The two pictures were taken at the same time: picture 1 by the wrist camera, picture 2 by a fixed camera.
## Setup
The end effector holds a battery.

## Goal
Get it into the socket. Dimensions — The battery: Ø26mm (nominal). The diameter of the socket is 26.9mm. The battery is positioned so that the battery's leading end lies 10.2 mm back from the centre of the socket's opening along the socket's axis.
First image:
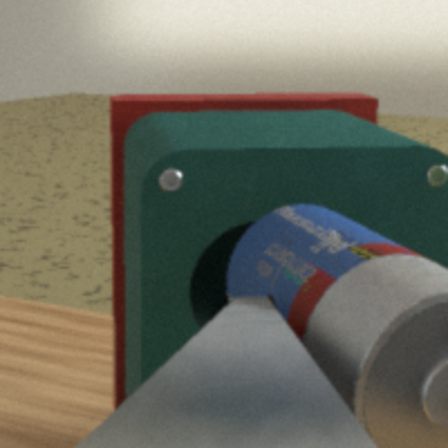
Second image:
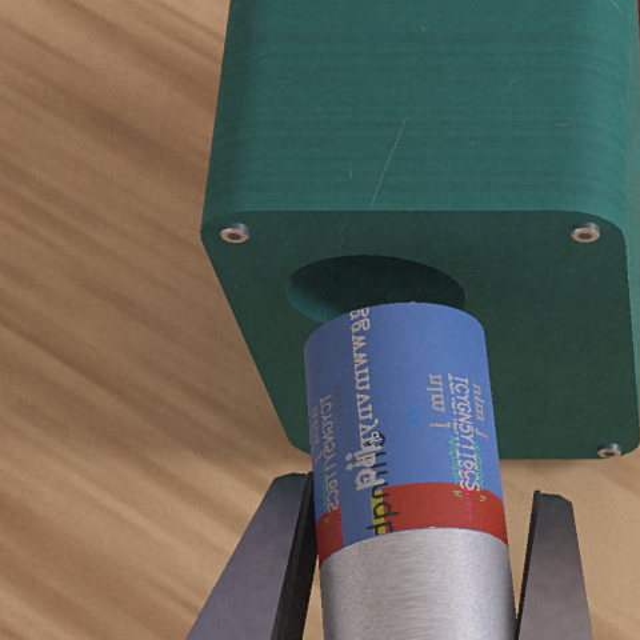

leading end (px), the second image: (394, 341)
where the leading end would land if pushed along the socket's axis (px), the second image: (399, 278)
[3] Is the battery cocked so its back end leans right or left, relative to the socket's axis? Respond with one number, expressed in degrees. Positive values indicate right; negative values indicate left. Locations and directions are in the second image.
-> 9
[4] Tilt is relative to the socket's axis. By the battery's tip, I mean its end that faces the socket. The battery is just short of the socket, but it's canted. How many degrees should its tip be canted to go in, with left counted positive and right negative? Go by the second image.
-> -9°
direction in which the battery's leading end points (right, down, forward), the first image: [-0.24, -0.23, 0.94]
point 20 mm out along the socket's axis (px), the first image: (283, 326)
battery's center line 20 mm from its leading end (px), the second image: (406, 469)
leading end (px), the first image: (296, 275)
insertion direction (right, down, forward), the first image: [-0.09, -0.23, 0.97]
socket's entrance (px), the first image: (260, 290)
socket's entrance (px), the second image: (375, 295)
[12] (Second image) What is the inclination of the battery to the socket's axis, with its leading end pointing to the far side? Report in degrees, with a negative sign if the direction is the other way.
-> 1
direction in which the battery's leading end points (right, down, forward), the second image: [-0.15, -0.85, 0.50]
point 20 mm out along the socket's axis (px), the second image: (365, 420)
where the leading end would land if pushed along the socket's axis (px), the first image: (283, 260)
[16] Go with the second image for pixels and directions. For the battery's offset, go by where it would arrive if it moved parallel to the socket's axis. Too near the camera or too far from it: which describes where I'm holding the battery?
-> Too near the camera.
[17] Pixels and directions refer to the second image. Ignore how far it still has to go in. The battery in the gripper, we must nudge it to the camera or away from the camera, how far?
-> Away from the camera, 6.4 mm.
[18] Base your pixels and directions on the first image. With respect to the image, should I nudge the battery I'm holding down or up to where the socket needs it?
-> down
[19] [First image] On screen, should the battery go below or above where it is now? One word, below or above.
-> below
